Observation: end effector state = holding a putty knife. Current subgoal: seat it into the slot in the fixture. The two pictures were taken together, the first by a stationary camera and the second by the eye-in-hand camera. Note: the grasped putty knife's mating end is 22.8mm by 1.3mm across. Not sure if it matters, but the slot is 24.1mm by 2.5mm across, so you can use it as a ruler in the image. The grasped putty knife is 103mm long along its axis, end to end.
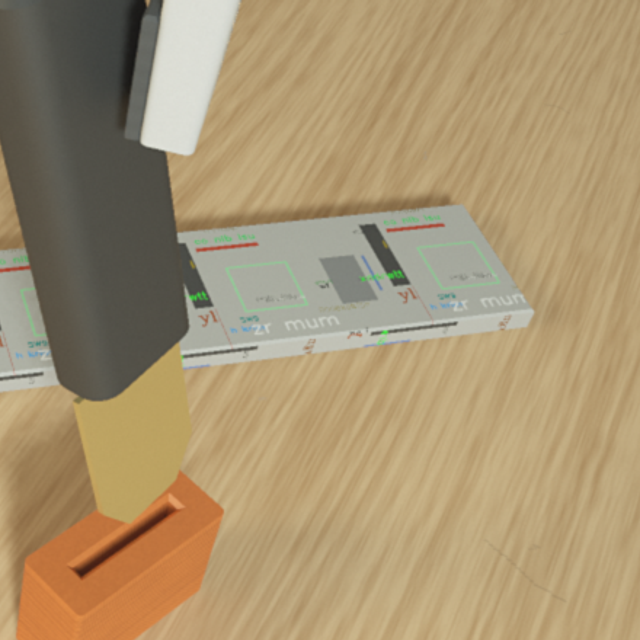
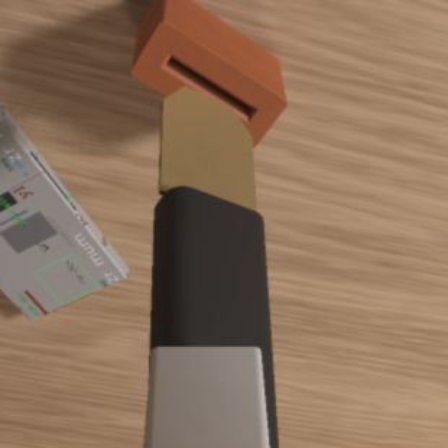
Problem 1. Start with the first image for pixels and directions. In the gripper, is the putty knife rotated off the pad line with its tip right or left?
Right
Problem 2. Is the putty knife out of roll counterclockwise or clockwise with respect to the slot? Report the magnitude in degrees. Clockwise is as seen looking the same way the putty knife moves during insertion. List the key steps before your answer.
Across its tip, its midline runs from (128, 523) to (174, 479)
Matched to the slot, that would run from (126, 521) to (176, 480)
So it's rolled about 5° counterclockwise
So: Counterclockwise, 5°
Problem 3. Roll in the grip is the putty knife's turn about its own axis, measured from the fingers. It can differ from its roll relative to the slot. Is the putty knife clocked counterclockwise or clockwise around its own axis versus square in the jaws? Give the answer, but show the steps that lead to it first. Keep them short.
Across its tip, its midline runs from (128, 523) to (174, 479)
Square in the fingers, that would run from (144, 528) to (159, 474)
So it's rolled about 29° clockwise
So: Clockwise
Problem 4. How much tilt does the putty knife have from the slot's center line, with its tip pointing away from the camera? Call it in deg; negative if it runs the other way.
0
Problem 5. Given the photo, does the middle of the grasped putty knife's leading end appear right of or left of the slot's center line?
Right
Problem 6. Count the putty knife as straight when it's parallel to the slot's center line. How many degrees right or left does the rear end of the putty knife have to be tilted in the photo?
15° right.
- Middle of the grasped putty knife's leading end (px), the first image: (151, 501)
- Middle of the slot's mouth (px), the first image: (127, 535)
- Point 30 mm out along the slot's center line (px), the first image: (150, 428)
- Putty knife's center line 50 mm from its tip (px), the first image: (111, 283)
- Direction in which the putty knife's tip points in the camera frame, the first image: [0.18, 0.68, 0.71]
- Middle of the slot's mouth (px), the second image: (210, 88)
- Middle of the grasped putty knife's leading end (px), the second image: (207, 96)
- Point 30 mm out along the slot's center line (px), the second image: (211, 149)
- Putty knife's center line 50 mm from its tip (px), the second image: (210, 269)
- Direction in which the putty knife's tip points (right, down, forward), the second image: [-0.01, -0.85, 0.53]
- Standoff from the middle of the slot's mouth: 10.6 mm
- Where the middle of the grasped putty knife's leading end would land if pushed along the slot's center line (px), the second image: (207, 77)
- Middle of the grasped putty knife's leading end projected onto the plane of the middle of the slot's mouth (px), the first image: (143, 536)
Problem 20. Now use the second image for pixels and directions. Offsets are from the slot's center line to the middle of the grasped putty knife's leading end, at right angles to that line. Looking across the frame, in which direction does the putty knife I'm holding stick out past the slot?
To the left.
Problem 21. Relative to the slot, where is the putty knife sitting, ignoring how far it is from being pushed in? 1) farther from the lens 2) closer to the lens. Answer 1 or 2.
2
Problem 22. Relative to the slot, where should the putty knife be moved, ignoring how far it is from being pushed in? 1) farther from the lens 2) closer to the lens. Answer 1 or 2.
1
